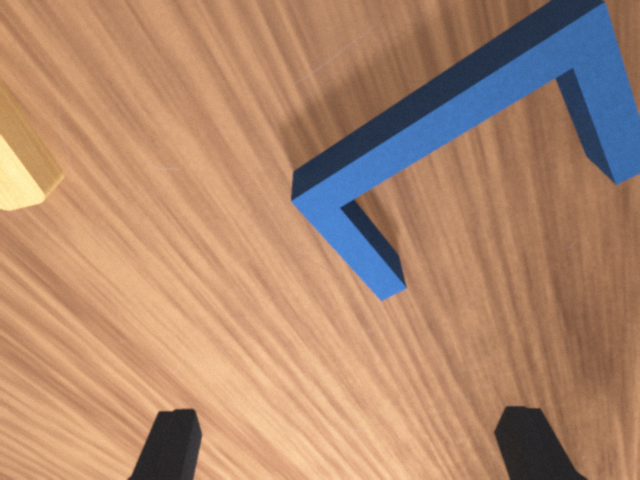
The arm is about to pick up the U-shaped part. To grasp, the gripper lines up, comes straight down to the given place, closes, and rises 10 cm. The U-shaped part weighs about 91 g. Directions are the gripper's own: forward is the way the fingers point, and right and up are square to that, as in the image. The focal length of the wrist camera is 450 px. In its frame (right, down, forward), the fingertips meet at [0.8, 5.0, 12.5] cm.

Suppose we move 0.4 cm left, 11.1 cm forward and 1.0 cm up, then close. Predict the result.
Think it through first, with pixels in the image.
Open fingertips: [235, 184] and [416, 184]
Their height above the table: 1.2 cm
Way in: clear.
The fingers overlap it by 1.5 cm from their tips.
Width at the pads: 3.2 cm
Once gripped, the pads press on it about 20° from head-on.
Weight: about 91 g
Center of mass: [448, 149], 5.7 cm horizontally from the middle of where it's gripped
The pads can hold that.
Answer: It's held firmly, and lifts cleanly.
